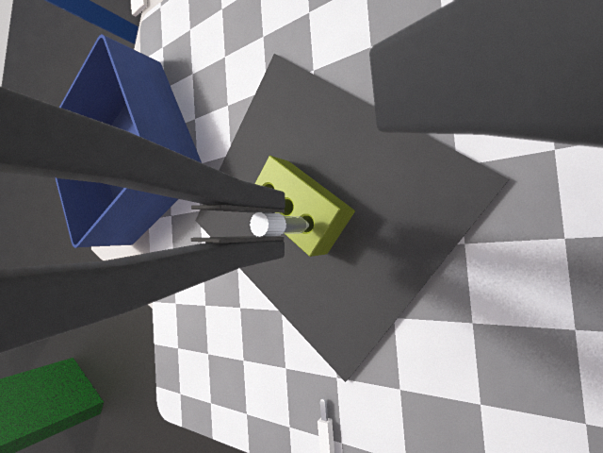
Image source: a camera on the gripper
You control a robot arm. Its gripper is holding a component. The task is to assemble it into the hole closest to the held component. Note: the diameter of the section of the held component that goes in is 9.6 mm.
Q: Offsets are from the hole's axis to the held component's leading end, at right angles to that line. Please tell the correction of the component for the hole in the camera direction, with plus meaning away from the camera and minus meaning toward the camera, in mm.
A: +2.2 mm
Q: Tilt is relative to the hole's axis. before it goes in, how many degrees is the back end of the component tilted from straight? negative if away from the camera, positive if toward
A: -2°
